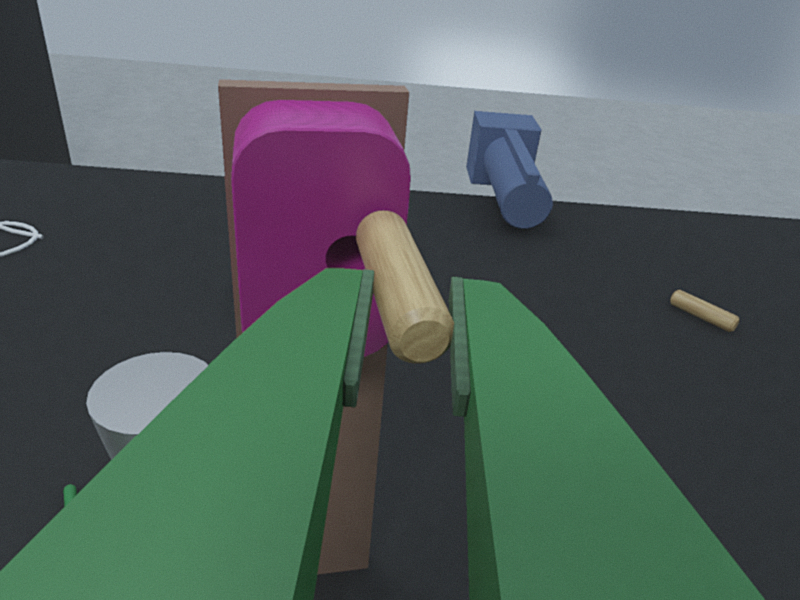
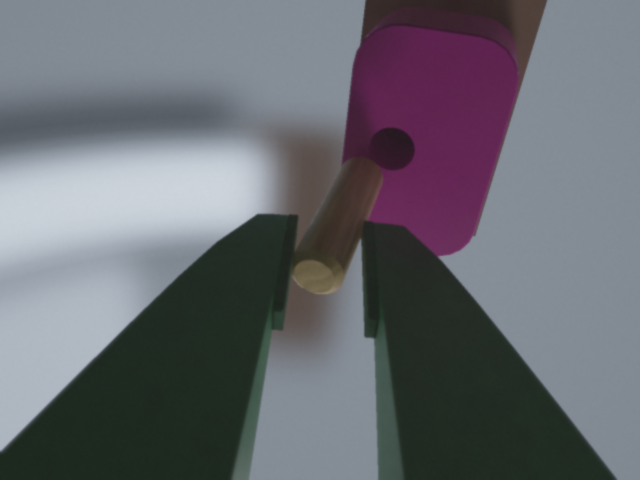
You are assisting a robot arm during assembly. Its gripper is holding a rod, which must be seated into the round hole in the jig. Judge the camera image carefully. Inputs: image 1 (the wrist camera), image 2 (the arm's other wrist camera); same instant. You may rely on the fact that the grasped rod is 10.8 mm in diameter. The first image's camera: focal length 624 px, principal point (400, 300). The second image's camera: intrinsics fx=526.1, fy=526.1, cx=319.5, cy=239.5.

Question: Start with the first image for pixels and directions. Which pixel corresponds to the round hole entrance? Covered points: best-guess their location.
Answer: (350, 257)
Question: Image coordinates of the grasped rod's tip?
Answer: (380, 231)
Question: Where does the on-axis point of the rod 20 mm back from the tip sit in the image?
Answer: (399, 277)
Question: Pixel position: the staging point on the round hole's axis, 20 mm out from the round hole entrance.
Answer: (364, 309)
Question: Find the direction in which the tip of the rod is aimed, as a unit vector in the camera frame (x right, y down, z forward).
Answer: [-0.20, -0.51, 0.84]
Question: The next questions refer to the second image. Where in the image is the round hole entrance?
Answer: (391, 149)
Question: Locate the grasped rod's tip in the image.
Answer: (362, 174)
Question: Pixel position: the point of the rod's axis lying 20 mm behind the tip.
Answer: (341, 217)
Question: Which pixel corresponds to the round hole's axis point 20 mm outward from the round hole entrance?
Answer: (375, 188)
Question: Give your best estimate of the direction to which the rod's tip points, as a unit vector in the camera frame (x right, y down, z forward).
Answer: [0.28, -0.57, 0.77]
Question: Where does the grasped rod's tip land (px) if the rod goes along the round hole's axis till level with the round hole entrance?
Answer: (363, 170)
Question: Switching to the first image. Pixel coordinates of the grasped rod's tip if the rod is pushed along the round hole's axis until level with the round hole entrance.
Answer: (379, 228)
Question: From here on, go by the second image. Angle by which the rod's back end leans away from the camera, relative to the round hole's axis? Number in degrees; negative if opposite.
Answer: 2
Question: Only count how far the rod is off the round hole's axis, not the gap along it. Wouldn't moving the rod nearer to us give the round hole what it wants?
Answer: Yes
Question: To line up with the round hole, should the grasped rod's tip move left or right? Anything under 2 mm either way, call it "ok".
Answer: Right
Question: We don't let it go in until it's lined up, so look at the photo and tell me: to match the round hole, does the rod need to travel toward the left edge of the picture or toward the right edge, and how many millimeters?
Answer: Toward the right edge, 4 mm
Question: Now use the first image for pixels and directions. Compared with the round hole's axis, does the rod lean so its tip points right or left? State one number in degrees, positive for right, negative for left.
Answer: -1
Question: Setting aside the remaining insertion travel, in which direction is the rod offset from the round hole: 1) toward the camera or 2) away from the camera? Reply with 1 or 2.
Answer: 1
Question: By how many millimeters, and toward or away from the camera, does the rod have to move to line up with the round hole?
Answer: 5 mm away from the camera.
